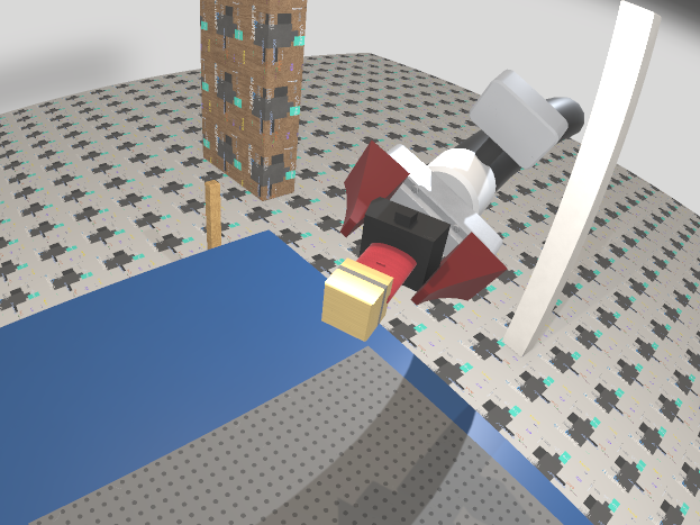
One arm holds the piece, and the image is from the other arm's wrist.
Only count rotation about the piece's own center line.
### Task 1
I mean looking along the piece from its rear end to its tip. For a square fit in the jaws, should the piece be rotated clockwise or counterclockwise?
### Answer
counterclockwise
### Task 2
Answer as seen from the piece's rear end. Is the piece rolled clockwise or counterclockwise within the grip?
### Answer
clockwise
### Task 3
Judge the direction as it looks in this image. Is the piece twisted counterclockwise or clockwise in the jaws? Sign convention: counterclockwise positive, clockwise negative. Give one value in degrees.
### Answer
24
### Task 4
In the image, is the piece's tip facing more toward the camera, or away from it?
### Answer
toward
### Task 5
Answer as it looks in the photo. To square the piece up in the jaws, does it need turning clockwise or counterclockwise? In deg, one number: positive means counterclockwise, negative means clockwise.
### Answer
-24
